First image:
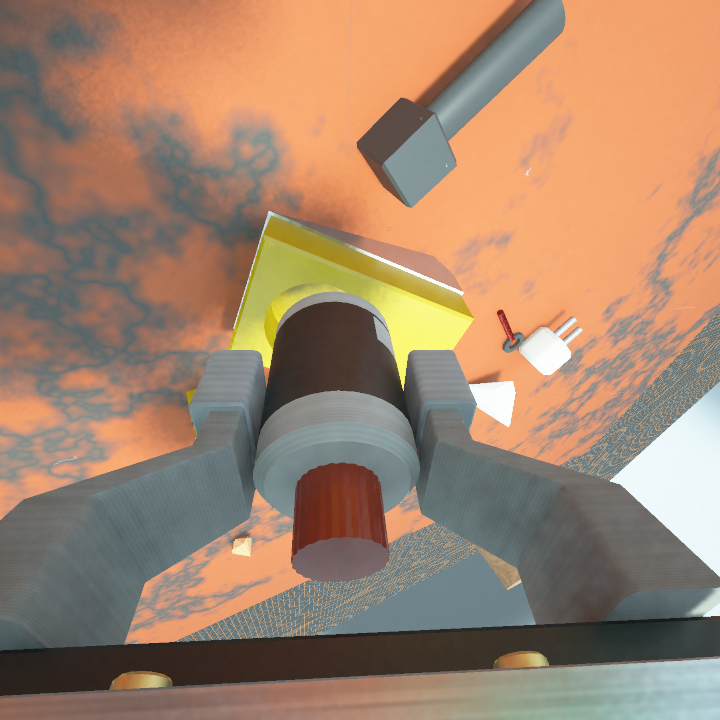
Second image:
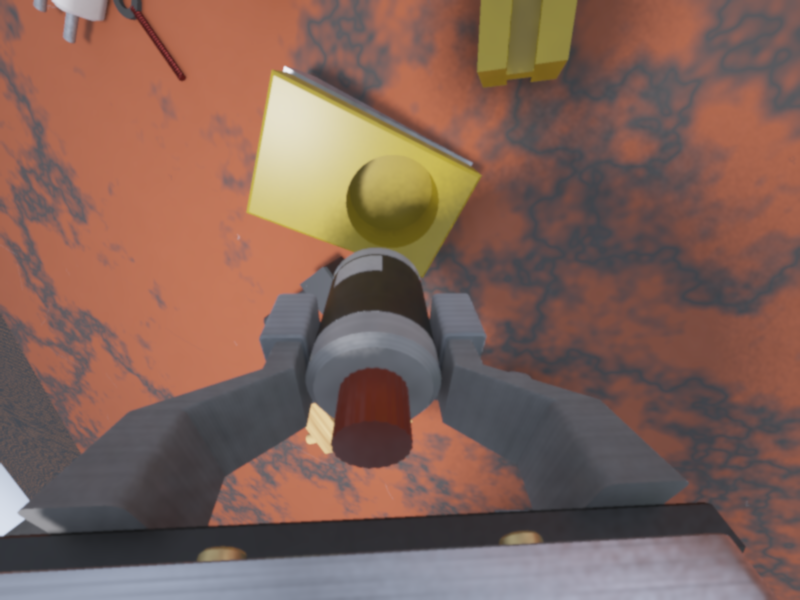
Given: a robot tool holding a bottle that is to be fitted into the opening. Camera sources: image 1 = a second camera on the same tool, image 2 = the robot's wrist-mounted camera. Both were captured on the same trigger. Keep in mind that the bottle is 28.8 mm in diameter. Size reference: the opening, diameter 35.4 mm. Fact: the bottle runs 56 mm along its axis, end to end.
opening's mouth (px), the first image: x=316, y=330
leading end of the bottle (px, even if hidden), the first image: x=333, y=337
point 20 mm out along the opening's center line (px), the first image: x=313, y=365
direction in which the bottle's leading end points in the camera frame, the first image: [-0.07, -0.63, 0.78]
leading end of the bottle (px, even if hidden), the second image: x=377, y=286
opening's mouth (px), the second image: x=392, y=205
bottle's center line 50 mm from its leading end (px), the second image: x=373, y=416
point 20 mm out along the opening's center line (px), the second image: x=395, y=225
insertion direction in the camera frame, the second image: [-0.05, -0.58, 0.81]
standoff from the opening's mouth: 30.6 mm
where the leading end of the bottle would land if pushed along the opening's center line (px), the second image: x=376, y=246
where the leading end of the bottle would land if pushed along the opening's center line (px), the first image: x=332, y=285

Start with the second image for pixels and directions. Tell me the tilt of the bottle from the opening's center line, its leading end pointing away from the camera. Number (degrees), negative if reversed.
+3

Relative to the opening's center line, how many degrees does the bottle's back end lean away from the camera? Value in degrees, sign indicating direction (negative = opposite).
-3

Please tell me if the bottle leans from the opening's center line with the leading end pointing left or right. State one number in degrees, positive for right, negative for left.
+1

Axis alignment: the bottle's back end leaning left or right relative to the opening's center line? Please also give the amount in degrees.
left, 1°

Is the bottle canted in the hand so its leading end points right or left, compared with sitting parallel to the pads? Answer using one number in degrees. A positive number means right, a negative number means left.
+1

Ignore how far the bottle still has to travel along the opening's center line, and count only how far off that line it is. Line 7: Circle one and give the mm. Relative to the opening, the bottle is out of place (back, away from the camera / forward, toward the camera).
Back, away from the camera, 16.4 mm

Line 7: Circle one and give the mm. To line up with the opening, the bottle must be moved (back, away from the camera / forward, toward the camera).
Forward, toward the camera, 16.4 mm

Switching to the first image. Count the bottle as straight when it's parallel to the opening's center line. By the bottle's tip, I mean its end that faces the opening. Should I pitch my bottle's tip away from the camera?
Yes.
